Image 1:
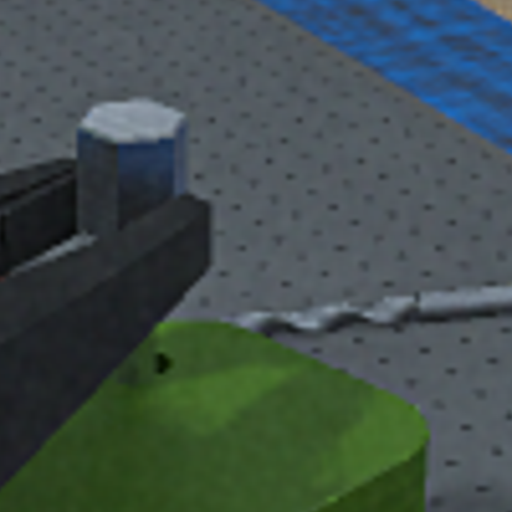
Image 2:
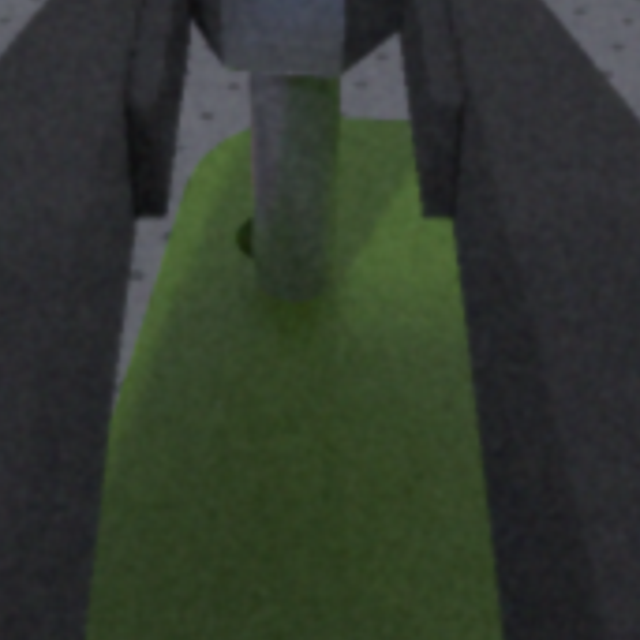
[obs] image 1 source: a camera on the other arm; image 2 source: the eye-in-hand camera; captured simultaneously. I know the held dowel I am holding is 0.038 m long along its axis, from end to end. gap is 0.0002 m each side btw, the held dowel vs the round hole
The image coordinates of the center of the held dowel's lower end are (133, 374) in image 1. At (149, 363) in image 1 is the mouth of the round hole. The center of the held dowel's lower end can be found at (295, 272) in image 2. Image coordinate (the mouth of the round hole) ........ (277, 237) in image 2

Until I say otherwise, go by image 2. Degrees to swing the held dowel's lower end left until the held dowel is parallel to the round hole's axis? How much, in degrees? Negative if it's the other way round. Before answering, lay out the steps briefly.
Lower end at (295, 272)
20 mm back along its center line: (295, 55)
If it were straight, that would be at (295, 55)
The difference has a component of 0.0 px right
At about 14.85 px/mm, that's 0.0 / 14.85 = 0.0 mm
Its rear end leans asin(0.0 / 20) = 0° that way
So: 0
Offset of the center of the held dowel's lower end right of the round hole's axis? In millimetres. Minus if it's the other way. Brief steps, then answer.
Lower end at (295, 272), round hole at (277, 237)
Gap along the axis ≈ 1.1 mm
Pushed straight in, it lands at (295, 283)
Its miss has a component of 17.9 px right
Scale that way ≈ 12.83 px/mm
Offset = 17.9 / 12.83 = 1.4 mm
So: 1.4
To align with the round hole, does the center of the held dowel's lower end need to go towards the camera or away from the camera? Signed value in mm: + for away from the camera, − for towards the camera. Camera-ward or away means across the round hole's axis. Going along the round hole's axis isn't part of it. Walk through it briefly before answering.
Image 2: lower end at (295, 272), round hole at (277, 237)
Image 1: lower end at (133, 374), round hole at (149, 363)
Let g be the gap along the axis, d the offset away from image 2's camera, and s the offset to the right in image 2
s ≈ 1.4 mm
In image 2 it looks -2.8 mm out along the axis: 0.75 g + 0.66 d - 0.01 s = -2.8
In image 1 it looks -2.2 mm across the axis (right is positive): 0.61 d + 0.79 s = -2.2
Solving: g = 1.1 mm, d = -5.4 mm
So: 5.4
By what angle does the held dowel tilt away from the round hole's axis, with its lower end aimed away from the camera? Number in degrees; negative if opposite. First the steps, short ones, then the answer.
If it were straight, the held dowel would be seen about 47° from end-on
It's seen about 47° from end-on
Its rear end leans 47 - 47 = 0°
So: 0
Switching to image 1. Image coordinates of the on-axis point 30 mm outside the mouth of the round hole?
(149, 165)
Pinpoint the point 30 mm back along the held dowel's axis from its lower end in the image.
(132, 174)
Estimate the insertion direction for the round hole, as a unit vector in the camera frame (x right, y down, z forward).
[0.00, 0.89, 0.46]
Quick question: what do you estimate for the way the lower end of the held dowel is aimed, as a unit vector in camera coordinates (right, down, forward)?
[0.00, 0.89, 0.46]
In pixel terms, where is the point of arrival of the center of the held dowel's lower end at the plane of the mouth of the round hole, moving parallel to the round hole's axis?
(133, 381)
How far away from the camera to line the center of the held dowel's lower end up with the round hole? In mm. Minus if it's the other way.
5.2
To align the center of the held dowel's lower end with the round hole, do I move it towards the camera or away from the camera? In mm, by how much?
Away, 5.2 mm
